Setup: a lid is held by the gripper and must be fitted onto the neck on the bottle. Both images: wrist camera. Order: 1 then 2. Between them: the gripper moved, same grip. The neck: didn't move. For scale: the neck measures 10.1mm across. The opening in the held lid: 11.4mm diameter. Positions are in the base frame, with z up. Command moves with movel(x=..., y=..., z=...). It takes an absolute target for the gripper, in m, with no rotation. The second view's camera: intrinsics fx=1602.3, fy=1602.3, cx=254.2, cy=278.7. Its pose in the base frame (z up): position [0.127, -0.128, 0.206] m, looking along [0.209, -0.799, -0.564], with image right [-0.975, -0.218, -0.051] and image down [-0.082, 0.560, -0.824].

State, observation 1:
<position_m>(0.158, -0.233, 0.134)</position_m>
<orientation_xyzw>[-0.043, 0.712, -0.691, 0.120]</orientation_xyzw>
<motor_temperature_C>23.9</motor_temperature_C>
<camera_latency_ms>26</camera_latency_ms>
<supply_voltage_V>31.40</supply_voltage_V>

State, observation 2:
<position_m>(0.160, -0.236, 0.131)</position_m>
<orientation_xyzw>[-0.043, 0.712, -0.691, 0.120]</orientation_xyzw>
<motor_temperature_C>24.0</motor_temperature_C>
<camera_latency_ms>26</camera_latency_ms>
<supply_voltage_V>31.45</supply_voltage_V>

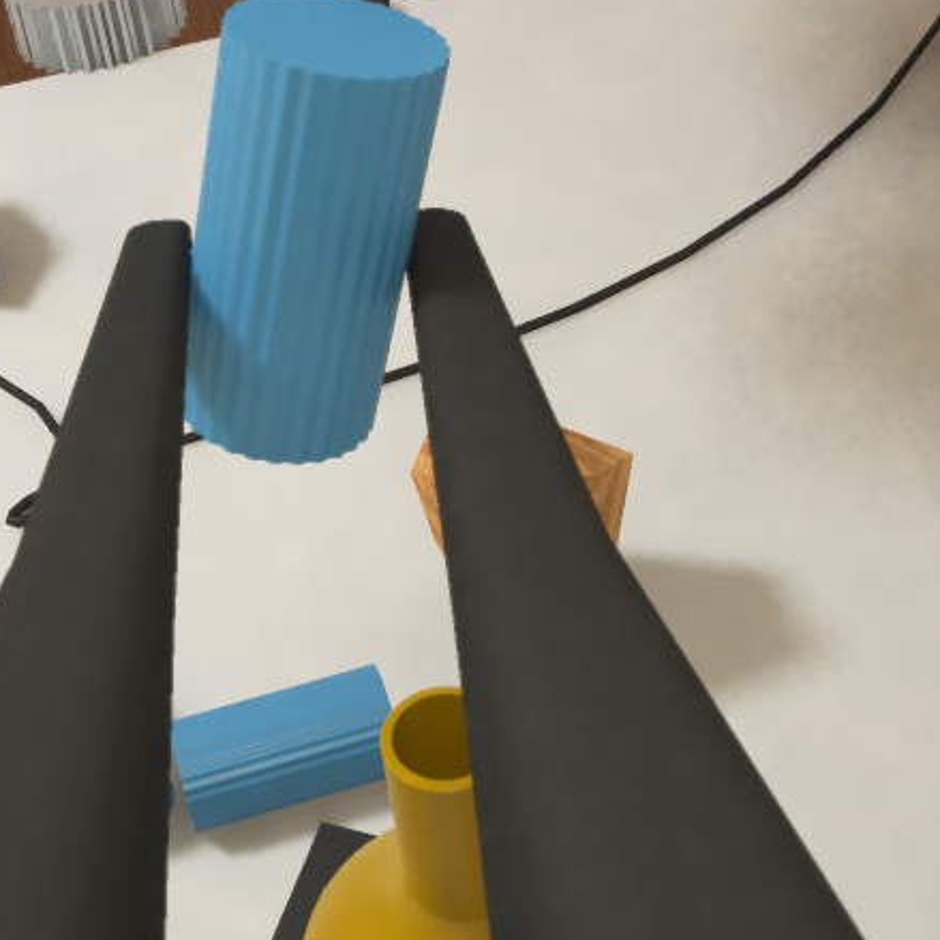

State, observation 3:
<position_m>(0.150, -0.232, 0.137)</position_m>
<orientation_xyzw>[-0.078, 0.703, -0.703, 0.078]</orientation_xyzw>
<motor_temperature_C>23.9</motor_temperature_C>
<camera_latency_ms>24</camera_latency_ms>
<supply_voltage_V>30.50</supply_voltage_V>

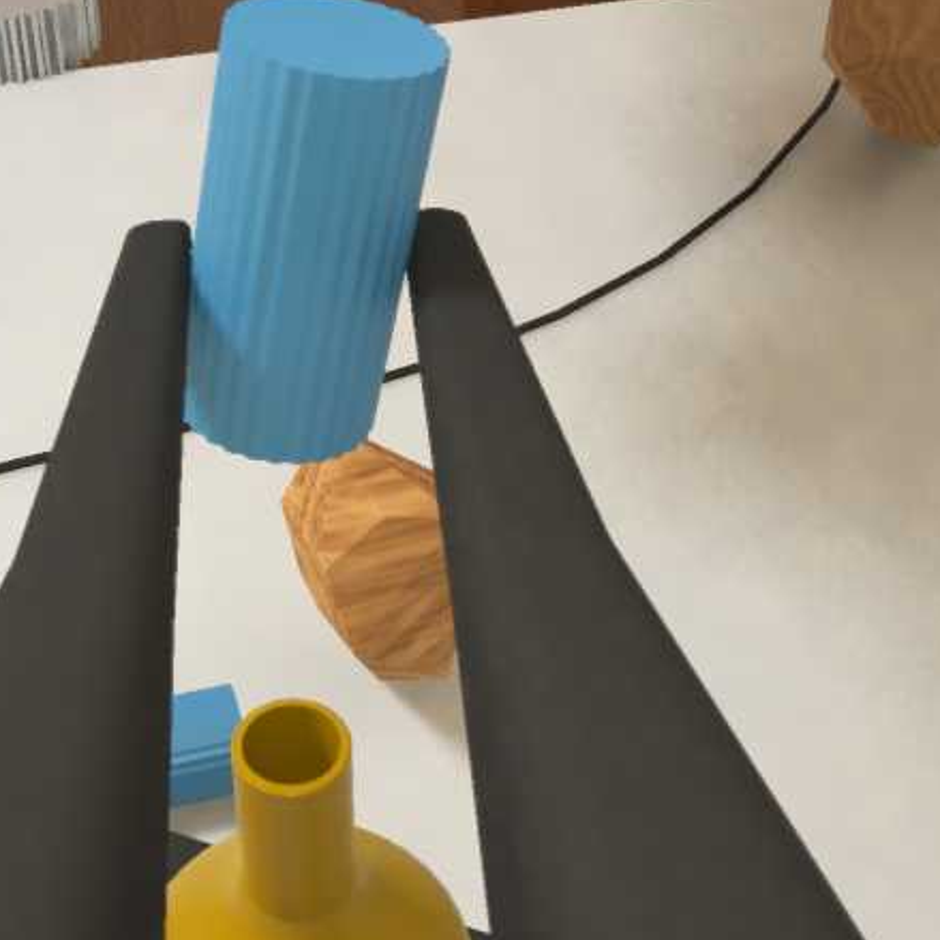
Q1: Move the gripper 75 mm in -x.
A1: movel(x=0.075, y=-0.232, z=0.137)
